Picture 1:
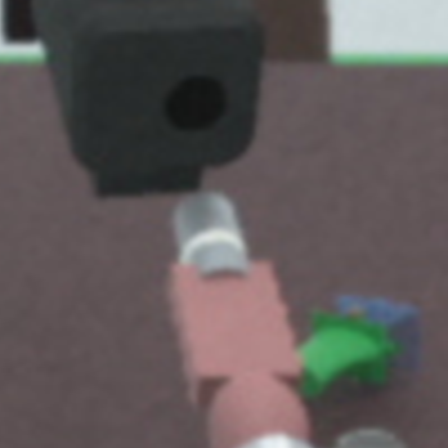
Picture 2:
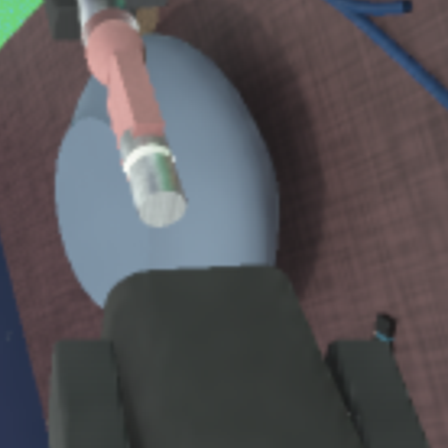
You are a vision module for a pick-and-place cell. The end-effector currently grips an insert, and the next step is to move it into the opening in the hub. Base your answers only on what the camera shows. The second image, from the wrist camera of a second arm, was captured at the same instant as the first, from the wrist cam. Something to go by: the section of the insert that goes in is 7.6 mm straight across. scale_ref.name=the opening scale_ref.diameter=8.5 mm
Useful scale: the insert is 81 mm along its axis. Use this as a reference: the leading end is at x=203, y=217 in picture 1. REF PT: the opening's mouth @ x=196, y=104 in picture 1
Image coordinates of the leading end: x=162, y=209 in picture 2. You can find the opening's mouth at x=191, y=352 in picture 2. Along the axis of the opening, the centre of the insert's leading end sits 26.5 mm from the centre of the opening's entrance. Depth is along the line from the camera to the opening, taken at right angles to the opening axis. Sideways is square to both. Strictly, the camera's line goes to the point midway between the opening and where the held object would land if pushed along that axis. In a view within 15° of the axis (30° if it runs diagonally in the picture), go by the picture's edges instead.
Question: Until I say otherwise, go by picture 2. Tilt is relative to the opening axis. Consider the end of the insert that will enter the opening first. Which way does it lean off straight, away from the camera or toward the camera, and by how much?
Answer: Away from the camera, 3°
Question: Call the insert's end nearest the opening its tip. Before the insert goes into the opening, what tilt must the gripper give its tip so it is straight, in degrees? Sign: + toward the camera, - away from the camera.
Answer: +3°
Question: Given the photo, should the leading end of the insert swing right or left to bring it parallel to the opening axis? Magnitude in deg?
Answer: Right, 1 degree
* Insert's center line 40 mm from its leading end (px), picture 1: x=256, y=422
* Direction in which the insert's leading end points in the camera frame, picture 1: [-0.05, -0.63, 0.78]
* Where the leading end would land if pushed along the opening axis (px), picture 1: x=163, y=113
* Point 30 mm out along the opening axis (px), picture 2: x=147, y=218
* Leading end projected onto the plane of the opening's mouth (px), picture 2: x=203, y=328
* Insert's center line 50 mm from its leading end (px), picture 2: x=108, y=27
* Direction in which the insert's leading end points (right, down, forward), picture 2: [0.07, 0.69, -0.72]
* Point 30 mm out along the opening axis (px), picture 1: x=245, y=223
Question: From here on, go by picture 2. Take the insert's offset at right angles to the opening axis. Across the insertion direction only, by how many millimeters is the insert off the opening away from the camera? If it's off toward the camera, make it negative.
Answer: -3.8 mm
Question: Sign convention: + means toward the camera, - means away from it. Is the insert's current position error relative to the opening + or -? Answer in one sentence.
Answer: The error is +.
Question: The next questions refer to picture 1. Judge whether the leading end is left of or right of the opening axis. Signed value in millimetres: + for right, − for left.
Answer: -4.5
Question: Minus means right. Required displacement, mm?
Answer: -4.5 mm
